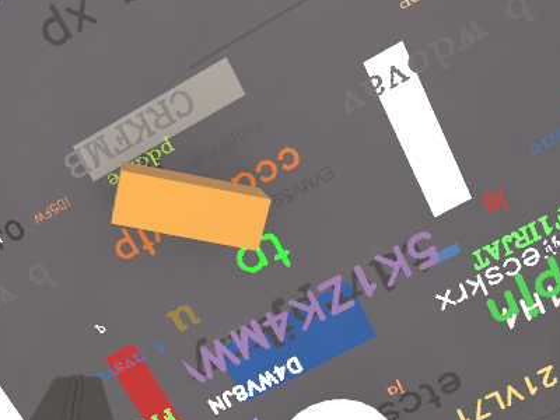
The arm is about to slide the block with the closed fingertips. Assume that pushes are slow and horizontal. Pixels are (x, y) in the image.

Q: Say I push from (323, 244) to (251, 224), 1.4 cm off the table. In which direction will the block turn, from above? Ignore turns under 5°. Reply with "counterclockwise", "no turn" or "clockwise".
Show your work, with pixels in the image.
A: In the image, it goes mostly left.
The center of mass is at (188, 204).
The push's line passes through the center of mass.
Pushing left, through the center of mass, slides it with almost no turn.
Answer: no turn
